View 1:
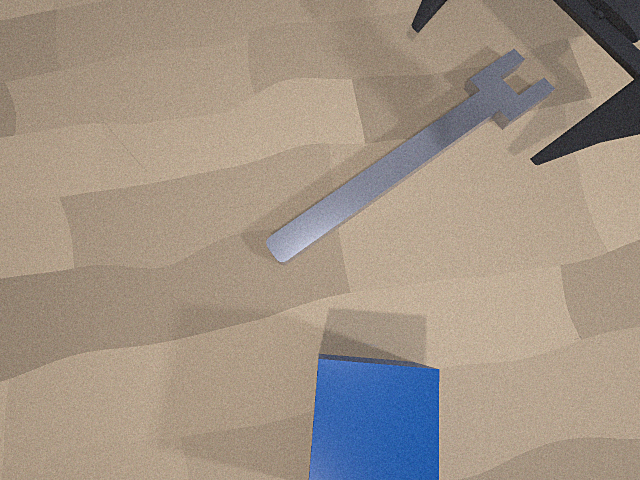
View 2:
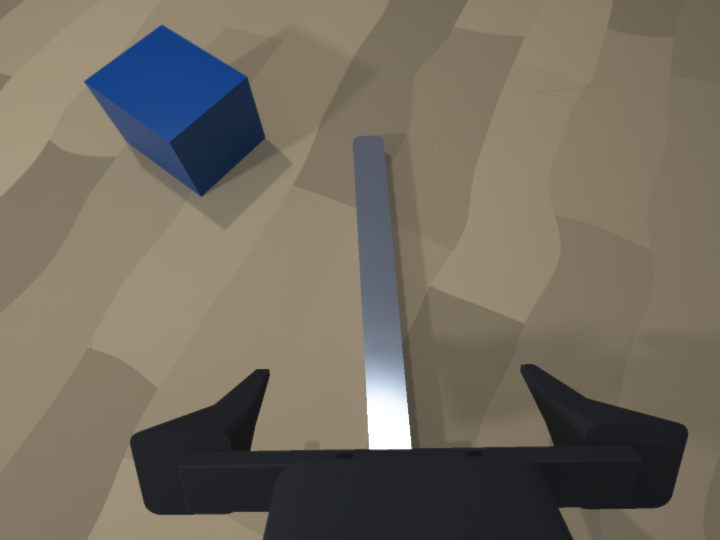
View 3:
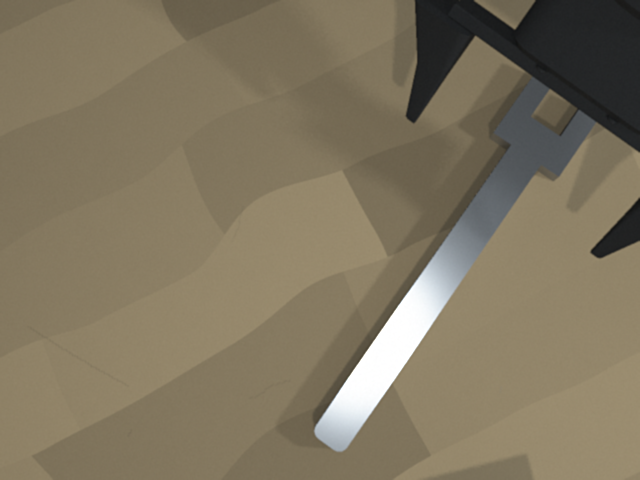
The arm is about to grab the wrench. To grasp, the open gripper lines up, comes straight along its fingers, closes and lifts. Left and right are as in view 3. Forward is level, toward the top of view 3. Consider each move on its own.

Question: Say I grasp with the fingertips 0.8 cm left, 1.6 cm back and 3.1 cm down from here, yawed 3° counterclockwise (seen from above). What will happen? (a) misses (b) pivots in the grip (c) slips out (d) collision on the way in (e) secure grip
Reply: e

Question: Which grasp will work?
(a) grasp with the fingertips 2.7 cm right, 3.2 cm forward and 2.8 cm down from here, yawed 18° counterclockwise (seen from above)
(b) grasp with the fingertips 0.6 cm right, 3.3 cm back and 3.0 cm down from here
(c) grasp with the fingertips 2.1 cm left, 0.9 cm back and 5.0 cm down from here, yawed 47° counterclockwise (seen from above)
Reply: (b)

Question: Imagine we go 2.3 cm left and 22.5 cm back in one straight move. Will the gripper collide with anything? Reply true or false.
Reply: true
